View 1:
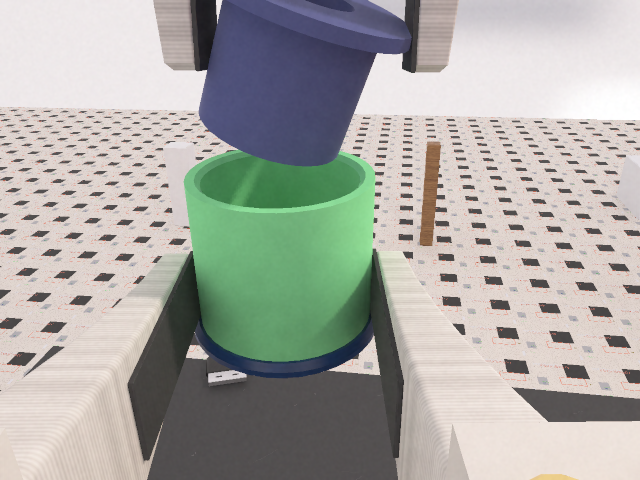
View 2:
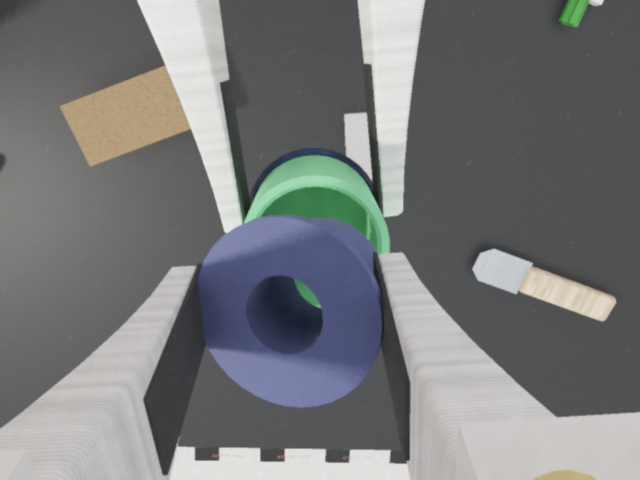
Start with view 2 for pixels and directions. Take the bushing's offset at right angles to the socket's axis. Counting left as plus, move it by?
2 mm
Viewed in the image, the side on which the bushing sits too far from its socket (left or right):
Right
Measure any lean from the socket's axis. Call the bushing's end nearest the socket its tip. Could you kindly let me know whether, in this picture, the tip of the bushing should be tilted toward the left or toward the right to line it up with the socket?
The tip should be tilted toward the left.
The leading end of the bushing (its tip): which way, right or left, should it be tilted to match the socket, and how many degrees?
Left, 19.3°
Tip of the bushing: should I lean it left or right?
Left.
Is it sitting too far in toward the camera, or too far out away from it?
Too far out away from it
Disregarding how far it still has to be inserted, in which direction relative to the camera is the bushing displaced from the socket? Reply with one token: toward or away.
away
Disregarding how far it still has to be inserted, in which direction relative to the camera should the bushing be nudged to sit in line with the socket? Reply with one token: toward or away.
toward
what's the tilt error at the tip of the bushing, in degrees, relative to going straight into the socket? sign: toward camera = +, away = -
-5.1°
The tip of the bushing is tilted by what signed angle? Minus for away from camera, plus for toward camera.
-5.1°
